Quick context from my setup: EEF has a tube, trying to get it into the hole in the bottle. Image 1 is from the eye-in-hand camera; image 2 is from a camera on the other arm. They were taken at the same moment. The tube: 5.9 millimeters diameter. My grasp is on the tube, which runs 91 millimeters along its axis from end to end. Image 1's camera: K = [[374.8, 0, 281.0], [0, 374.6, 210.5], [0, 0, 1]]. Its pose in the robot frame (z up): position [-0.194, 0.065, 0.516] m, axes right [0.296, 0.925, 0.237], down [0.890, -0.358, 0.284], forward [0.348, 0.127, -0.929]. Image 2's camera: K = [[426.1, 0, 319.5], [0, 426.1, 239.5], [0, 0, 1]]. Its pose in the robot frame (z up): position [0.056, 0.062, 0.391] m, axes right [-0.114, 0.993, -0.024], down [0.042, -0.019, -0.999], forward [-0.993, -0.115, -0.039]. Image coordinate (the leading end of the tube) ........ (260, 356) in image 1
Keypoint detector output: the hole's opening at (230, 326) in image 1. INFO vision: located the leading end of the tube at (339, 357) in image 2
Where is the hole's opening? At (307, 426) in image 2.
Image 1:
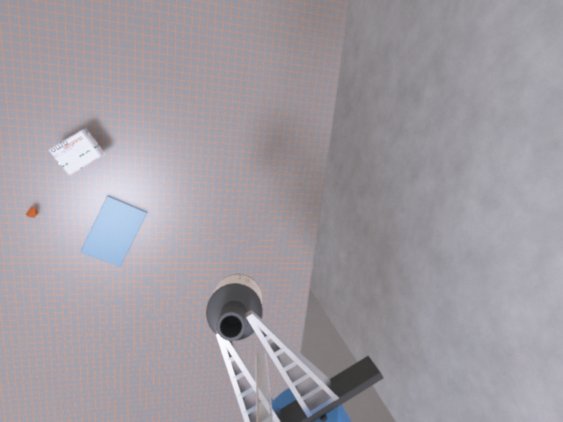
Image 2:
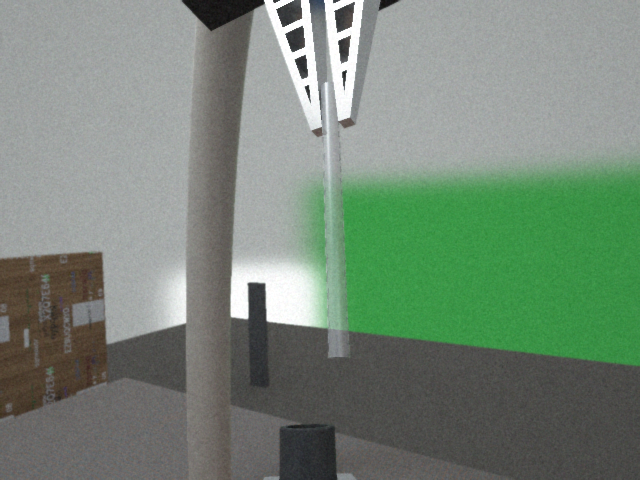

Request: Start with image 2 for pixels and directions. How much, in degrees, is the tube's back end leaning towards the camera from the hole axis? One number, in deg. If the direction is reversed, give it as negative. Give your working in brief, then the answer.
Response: Leading end at (339, 357)
50 mm back along its center line: (333, 194)
If it were straight, that would be at (331, 194)
The difference has a component of 0.2 px away from the camera
At about 1.34 px/mm, that's 0.2 / 1.34 = 0.1 mm
Its back end leans asin(0.1 / 50) = 0° that way
Answer: 0
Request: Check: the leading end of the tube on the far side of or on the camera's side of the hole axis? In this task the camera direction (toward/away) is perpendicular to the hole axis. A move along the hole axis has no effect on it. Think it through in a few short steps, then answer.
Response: Image 2: leading end at (339, 357), hole at (307, 426)
Image 1: leading end at (260, 356), hole at (230, 326)
Let g be the gap along the axis, d the offset away from image 2's camera, and s the offset to the right in image 2
s ≈ 10.0 mm
In image 2 it looks 17.2 mm out along the axis: 1.0 g + 0.08 d = 17.2
In image 1 it looks 11.3 mm out along the axis: 0.27 g - 0.73 d - 0.63 s = 11.3
Solving: g = 18.6 mm, d = -17.2 mm
Answer: camera's side
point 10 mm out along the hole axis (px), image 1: (229, 331)
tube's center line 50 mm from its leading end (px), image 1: (263, 401)
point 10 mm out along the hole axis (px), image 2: (306, 391)
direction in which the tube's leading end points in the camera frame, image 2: [0.02, 0.95, -0.32]
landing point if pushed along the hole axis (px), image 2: (342, 430)
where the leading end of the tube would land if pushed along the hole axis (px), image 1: (260, 344)
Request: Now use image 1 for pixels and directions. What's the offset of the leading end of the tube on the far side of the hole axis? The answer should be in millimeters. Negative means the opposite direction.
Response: 9.2
